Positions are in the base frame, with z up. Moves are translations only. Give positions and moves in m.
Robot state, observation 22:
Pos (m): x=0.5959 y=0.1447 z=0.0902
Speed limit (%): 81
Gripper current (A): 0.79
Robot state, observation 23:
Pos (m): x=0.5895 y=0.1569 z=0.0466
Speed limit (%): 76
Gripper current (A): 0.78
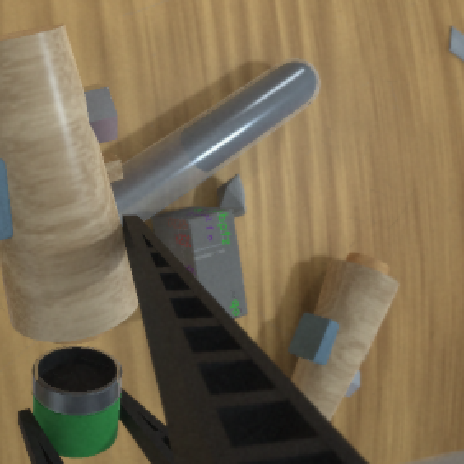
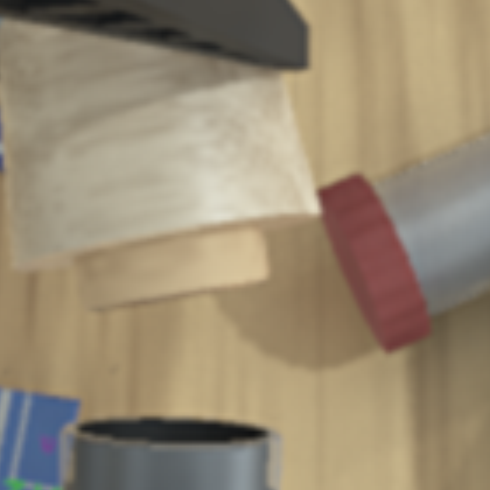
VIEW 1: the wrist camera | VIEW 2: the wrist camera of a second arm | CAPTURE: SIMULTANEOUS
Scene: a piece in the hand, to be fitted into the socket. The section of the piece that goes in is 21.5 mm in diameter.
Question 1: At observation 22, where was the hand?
x=0.5959 y=0.1447 z=0.0902
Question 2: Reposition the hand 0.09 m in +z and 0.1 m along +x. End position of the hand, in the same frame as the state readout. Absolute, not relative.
x=0.6895 y=0.1569 z=0.1366
